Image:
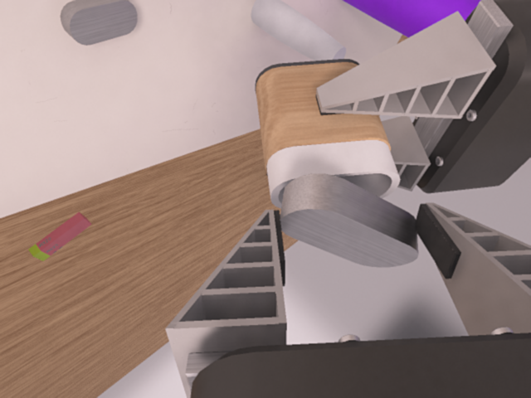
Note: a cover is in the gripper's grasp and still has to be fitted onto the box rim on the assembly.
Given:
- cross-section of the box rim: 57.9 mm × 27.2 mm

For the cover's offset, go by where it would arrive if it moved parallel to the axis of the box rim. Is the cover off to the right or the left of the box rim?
It's off to the right.

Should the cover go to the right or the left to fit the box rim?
It should go to the left.

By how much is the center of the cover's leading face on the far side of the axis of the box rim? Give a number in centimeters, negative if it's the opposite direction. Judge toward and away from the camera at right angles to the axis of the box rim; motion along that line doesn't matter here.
-0.4

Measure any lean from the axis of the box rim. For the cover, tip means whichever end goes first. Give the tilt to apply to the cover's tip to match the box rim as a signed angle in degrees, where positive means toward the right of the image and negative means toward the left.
-15°

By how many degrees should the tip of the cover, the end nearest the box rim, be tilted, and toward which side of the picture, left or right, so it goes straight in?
15° to the left

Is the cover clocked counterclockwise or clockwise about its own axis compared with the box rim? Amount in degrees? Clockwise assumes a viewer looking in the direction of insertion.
Clockwise, 31°

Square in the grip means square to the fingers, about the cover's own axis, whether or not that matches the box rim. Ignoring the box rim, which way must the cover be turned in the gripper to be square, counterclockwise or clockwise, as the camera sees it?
It must be turned counterclockwise in the gripper.

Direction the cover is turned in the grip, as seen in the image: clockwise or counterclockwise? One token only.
clockwise
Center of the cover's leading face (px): (350, 208)
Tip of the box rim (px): (334, 191)
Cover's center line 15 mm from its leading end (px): (349, 241)
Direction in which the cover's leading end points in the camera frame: [0.16, -0.86, 0.49]
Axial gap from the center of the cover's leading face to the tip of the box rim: 1.2 cm
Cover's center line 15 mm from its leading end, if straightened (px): (359, 241)
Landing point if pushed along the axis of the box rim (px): (344, 185)
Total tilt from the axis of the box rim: 15°
